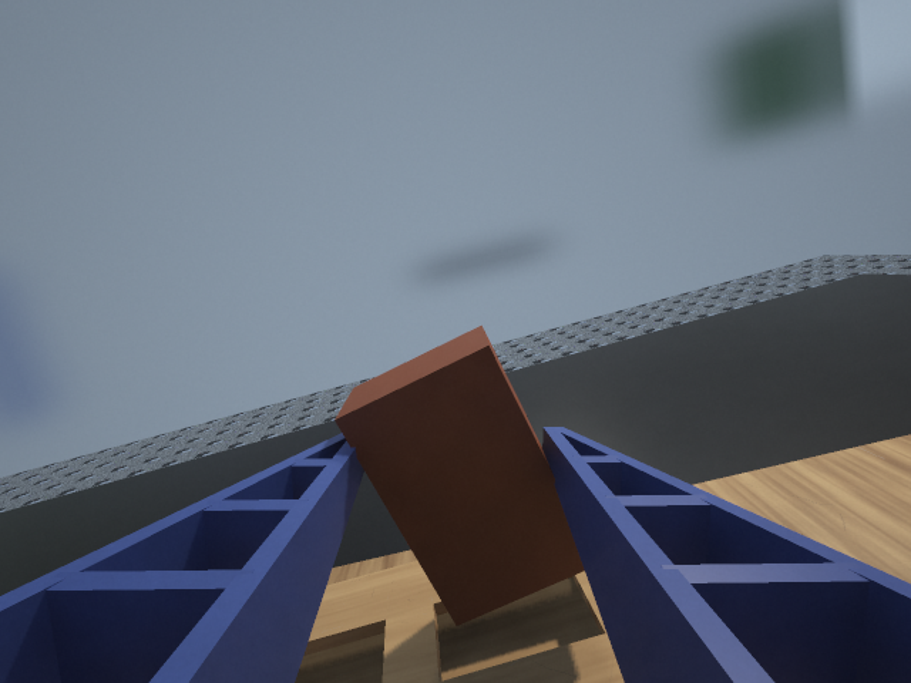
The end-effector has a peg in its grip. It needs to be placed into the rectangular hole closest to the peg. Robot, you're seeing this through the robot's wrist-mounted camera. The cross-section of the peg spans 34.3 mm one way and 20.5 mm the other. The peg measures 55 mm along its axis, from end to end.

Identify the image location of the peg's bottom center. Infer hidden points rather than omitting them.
(519, 565)
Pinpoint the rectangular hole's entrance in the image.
(511, 617)
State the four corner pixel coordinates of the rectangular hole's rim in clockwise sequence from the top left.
(433, 603), (569, 565), (605, 633), (439, 681)
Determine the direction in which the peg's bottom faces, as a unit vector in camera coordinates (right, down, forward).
[0.45, 0.87, 0.21]
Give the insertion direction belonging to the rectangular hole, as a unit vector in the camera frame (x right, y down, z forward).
[0.23, 0.95, 0.19]
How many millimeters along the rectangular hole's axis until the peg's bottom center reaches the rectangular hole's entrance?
12.7 mm
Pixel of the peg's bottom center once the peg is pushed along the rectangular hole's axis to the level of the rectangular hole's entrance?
(530, 609)
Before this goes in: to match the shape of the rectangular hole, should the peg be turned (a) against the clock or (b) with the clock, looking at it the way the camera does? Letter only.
a
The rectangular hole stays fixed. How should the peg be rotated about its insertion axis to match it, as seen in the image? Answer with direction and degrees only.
counterclockwise 5 degrees
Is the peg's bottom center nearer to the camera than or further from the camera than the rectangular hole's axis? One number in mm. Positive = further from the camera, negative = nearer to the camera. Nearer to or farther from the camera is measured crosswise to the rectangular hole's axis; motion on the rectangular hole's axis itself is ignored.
0.9
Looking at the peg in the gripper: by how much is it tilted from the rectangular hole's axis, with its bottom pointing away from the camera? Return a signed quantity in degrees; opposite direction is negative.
1
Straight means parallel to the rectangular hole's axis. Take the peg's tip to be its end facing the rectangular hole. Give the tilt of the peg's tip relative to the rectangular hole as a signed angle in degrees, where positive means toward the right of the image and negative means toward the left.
+13°
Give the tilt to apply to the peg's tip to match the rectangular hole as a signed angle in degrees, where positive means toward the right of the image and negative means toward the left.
-13°
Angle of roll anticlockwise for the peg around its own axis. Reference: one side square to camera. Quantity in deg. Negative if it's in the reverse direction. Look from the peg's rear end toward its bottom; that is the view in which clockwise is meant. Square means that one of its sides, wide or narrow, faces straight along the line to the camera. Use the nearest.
-11
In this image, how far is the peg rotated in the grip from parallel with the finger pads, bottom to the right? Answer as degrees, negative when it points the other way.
26
